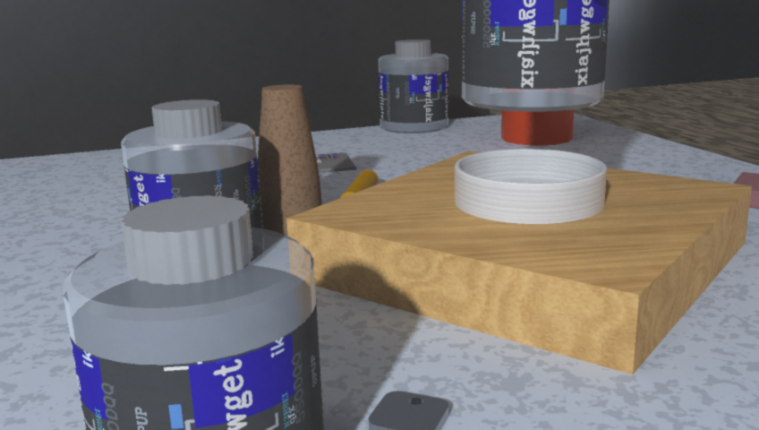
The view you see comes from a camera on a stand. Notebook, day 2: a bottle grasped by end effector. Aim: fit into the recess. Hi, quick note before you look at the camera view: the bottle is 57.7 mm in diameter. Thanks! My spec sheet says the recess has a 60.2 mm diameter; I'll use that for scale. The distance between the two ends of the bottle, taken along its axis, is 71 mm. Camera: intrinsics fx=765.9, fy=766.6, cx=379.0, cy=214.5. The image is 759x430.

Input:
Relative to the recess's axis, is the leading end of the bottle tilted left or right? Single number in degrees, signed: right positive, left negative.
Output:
0
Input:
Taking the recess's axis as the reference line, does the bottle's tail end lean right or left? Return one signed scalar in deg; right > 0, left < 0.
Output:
0
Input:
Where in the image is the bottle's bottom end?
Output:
(531, 100)
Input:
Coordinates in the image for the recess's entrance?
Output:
(529, 164)
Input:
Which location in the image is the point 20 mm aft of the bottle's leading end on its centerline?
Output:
(532, 51)
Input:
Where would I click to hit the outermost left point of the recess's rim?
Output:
(458, 163)
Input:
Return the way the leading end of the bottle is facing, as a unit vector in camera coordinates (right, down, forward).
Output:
[0.03, 0.96, 0.29]
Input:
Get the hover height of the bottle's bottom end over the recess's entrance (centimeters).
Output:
2.72
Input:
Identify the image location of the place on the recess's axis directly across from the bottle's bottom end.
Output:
(531, 100)
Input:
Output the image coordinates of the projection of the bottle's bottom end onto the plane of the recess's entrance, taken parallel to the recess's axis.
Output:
(529, 164)
